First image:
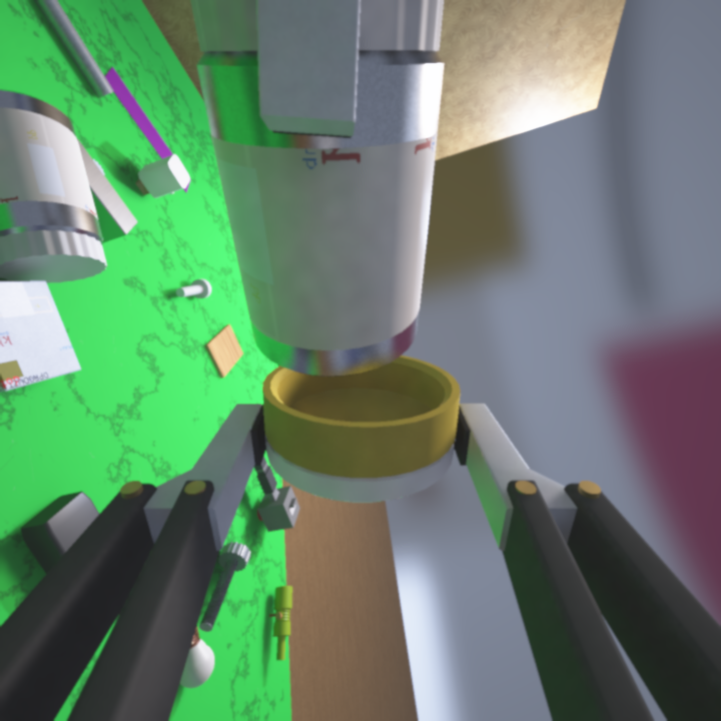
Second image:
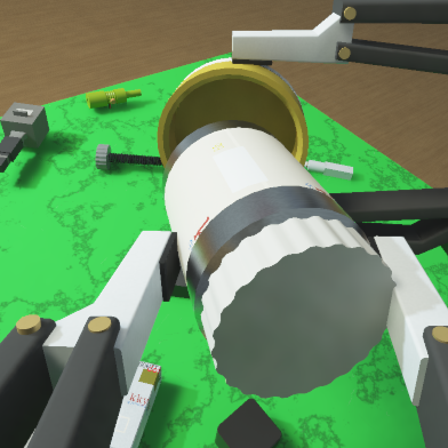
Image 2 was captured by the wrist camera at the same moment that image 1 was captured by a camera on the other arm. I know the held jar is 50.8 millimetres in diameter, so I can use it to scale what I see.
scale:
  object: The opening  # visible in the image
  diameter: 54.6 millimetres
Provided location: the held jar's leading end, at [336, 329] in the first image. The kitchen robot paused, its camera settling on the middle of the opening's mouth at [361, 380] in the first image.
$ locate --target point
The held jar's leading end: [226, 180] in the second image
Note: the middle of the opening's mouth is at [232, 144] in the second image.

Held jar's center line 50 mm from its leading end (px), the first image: [327, 154]
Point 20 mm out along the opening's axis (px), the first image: [362, 320]
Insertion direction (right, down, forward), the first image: [-0.02, 0.95, 0.32]
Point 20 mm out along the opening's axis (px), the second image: [229, 163]
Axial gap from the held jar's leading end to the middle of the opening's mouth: 16.9 mm
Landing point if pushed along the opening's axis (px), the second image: [230, 163]
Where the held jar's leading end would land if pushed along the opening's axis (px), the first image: [336, 378]
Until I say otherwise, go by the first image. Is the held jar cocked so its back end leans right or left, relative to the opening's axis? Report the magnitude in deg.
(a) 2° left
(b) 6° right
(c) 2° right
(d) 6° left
a
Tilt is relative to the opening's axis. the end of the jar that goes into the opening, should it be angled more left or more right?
left
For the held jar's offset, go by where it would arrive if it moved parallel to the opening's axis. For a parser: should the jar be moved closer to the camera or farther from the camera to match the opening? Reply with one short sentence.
It should be moved closer to the camera.
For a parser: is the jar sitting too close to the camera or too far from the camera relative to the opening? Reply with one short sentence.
It is too far from the camera.
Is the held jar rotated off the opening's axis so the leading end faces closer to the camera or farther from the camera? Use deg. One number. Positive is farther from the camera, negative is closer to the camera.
19
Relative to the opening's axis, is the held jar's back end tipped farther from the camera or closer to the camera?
Closer
